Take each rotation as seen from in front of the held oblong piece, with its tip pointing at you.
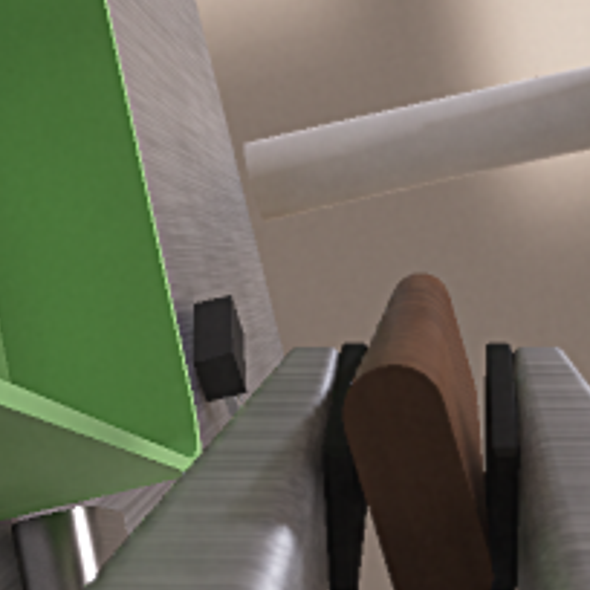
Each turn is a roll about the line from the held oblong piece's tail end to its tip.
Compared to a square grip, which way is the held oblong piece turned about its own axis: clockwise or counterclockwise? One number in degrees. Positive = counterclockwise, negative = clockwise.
-16
